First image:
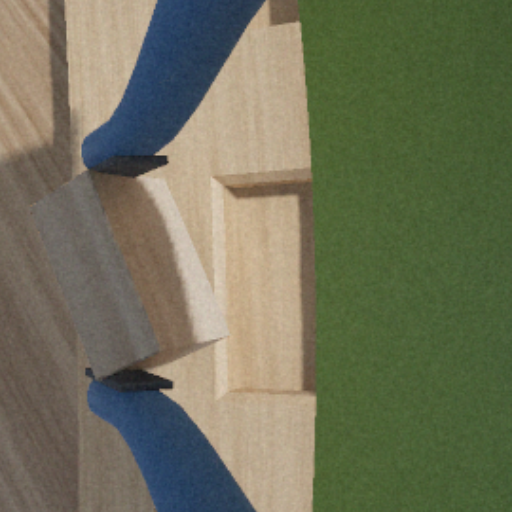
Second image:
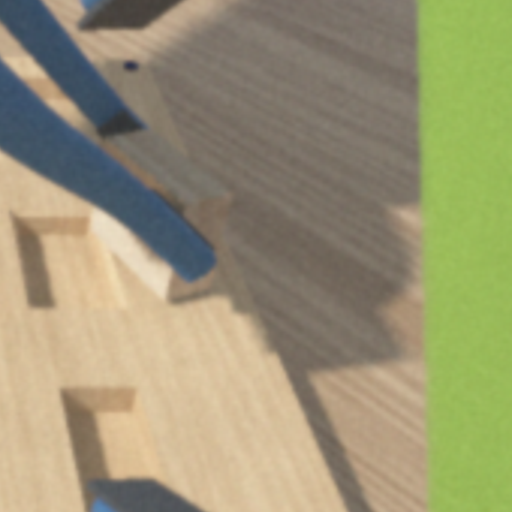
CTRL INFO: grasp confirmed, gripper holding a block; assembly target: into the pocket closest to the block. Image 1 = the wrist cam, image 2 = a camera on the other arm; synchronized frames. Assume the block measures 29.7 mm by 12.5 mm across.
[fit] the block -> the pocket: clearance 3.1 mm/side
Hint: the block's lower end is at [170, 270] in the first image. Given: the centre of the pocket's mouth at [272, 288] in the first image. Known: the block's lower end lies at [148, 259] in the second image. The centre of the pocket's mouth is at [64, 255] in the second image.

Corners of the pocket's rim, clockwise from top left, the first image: [219, 184], [321, 176], [326, 397], [223, 393]
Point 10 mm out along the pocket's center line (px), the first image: [250, 289]
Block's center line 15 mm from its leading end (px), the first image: [126, 273]
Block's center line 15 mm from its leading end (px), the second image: [159, 204]
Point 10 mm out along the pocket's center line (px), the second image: [70, 219]
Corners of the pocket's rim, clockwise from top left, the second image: [15, 210], [91, 211], [119, 304], [34, 303]
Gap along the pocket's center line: 1.5 mm
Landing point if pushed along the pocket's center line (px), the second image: [147, 264]
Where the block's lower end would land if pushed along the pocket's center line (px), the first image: [173, 270]

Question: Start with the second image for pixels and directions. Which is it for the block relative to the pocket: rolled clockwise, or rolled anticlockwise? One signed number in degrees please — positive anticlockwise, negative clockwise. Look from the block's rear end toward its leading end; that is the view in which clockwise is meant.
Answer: 23

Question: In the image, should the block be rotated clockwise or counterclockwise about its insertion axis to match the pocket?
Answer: clockwise

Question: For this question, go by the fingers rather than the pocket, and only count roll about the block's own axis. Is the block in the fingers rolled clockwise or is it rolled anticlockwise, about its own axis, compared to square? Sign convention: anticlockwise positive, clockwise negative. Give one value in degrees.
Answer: 23
